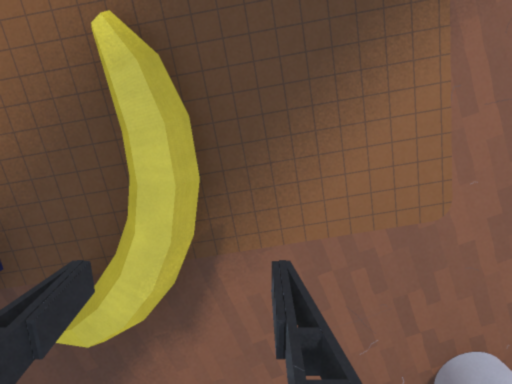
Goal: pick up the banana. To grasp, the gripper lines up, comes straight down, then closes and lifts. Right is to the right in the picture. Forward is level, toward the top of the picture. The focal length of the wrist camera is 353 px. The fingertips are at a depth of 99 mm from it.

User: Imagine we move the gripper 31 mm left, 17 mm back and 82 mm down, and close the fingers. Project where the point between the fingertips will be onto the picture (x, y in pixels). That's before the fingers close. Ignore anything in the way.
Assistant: (155, 222)

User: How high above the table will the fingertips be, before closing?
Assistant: 11 mm

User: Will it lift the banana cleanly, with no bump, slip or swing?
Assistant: Yes.

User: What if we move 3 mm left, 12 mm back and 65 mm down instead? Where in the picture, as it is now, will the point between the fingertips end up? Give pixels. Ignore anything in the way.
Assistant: (206, 226)

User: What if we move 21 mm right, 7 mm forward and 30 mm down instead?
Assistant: (256, 214)
